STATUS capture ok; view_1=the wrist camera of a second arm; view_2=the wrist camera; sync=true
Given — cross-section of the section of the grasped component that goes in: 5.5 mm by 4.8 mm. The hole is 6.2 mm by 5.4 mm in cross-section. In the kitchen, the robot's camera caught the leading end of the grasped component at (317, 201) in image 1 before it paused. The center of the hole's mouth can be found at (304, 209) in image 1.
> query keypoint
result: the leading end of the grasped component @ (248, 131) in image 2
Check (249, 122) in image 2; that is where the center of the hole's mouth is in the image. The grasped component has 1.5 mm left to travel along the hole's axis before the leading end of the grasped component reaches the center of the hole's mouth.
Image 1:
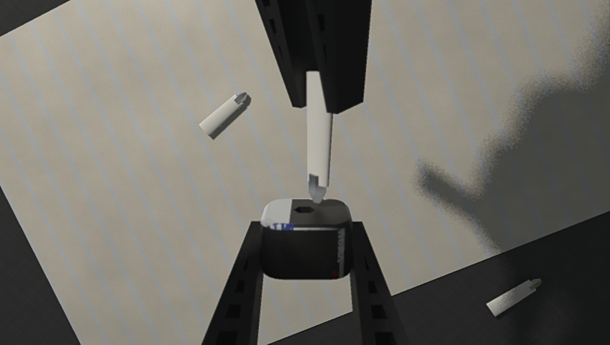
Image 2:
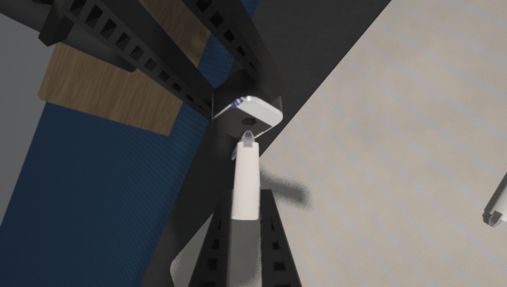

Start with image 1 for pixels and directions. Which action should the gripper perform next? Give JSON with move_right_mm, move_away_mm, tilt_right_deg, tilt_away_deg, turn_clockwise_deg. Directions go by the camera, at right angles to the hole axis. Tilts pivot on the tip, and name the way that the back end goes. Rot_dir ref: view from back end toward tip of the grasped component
{"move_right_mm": -3.9, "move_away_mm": -3.0, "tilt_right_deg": -1, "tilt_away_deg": 3, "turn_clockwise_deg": 11}
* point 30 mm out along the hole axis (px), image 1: (304, 107)
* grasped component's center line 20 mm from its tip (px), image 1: (319, 136)
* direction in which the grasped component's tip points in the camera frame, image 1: [-0.01, 0.95, 0.31]
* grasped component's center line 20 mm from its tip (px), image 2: (247, 173)
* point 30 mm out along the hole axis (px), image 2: (251, 189)
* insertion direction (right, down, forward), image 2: [-0.04, -0.84, 0.54]
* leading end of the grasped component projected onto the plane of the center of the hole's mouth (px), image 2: (248, 128)
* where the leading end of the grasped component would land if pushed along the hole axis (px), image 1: (317, 206)
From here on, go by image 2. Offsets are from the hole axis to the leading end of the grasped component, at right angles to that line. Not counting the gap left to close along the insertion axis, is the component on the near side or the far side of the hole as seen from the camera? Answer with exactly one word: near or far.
far
